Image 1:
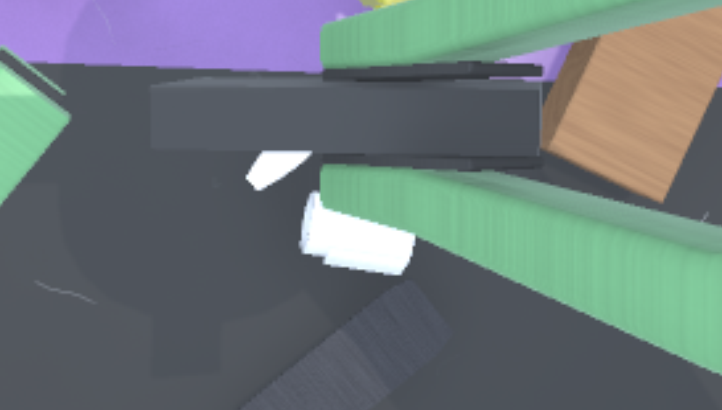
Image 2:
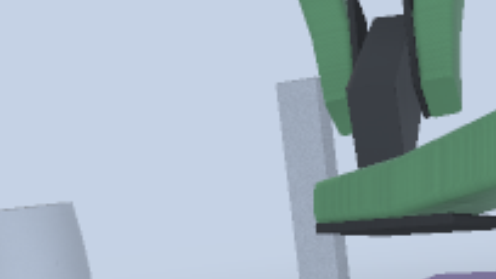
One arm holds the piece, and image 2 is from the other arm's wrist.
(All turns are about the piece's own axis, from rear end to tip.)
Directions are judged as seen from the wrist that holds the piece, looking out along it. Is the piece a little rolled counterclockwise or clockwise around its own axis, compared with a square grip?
counterclockwise

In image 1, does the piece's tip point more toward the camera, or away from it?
away
